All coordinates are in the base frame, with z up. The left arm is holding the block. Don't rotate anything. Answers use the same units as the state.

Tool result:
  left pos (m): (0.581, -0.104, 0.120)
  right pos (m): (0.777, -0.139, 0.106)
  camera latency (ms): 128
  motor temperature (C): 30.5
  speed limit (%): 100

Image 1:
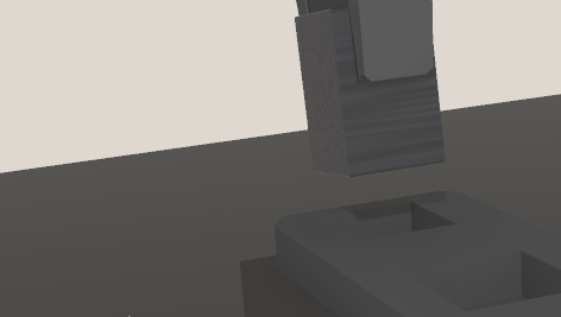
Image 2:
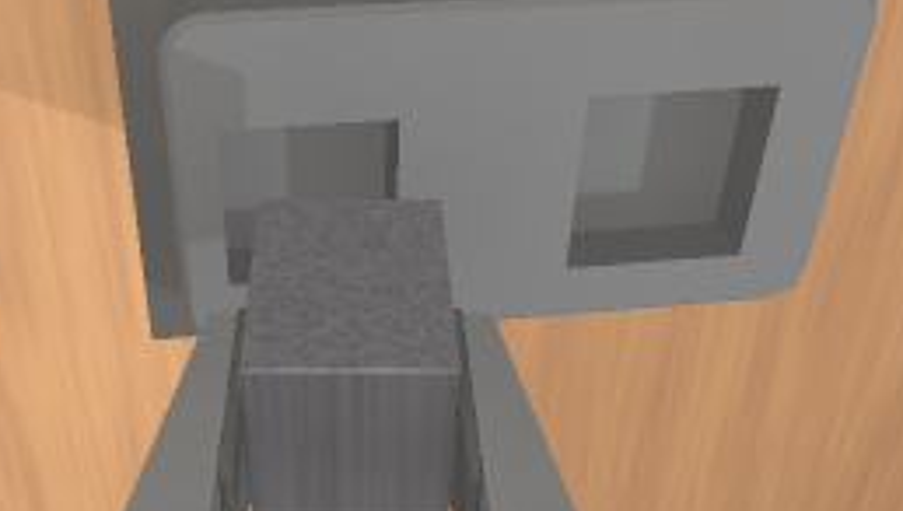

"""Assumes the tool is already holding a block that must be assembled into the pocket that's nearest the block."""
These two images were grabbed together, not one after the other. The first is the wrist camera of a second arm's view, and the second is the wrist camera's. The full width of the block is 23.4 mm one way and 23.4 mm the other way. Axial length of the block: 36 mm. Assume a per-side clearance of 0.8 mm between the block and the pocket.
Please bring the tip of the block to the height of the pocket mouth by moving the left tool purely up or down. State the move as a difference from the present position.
(0.000, 0.000, -0.014)
